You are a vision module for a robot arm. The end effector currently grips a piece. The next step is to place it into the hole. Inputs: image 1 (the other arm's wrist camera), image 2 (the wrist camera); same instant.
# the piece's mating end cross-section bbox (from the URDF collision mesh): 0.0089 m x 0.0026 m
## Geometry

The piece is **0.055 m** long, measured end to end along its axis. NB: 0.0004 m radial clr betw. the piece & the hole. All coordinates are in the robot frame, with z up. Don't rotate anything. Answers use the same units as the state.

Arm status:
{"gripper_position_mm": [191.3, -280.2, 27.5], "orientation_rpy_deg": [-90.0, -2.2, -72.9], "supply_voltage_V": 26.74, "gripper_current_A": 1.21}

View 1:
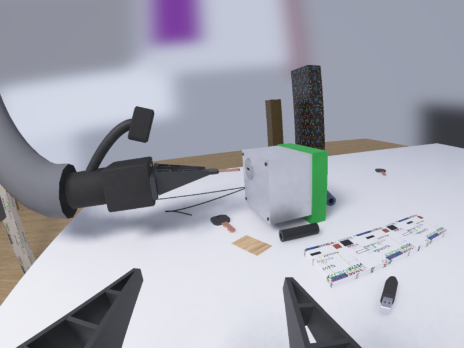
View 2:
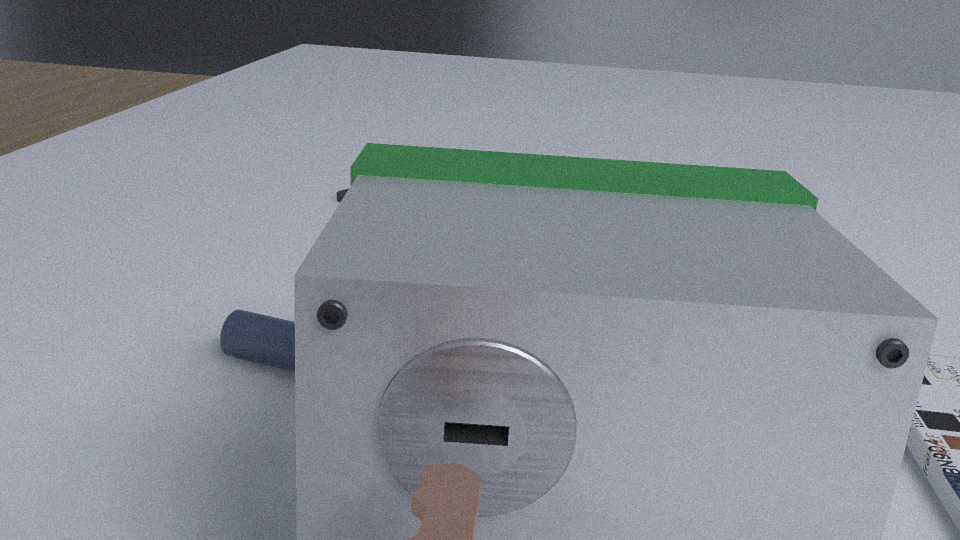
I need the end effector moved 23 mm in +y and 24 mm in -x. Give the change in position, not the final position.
[-24.0, 23.0, 0.0]
